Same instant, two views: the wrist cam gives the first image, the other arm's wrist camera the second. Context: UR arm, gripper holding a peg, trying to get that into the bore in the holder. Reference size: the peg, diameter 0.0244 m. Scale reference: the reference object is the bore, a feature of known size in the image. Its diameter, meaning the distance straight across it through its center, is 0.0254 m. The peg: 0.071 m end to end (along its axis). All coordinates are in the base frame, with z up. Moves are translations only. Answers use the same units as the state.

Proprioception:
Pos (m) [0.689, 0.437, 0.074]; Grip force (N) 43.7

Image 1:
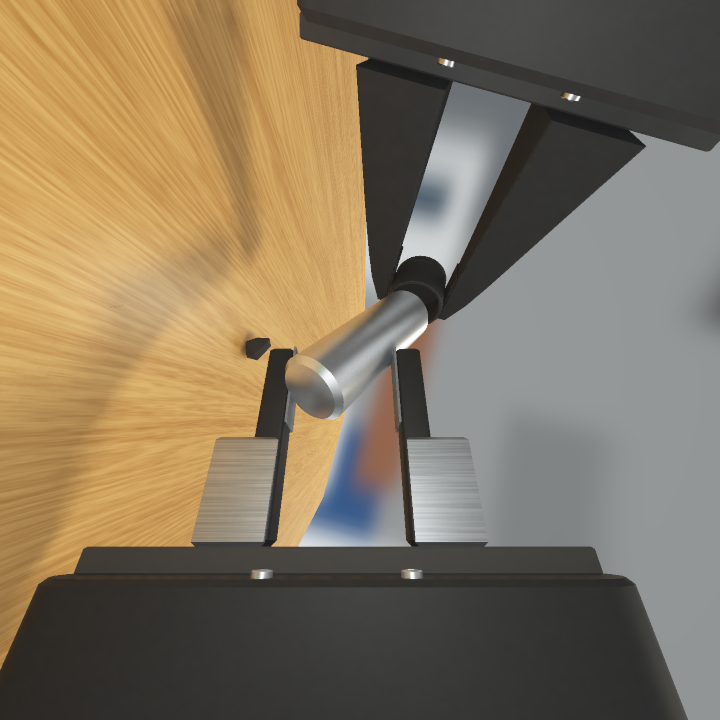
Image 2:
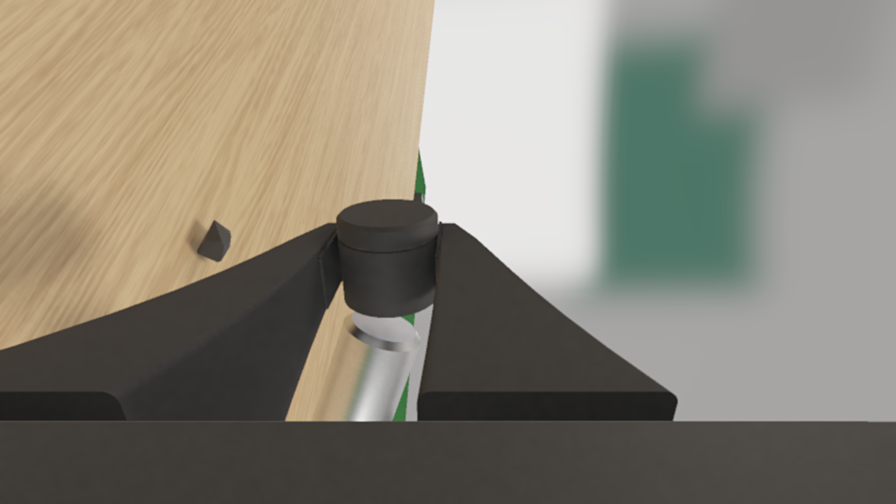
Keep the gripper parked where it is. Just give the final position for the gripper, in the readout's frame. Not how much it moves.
[0.689, 0.437, 0.074]
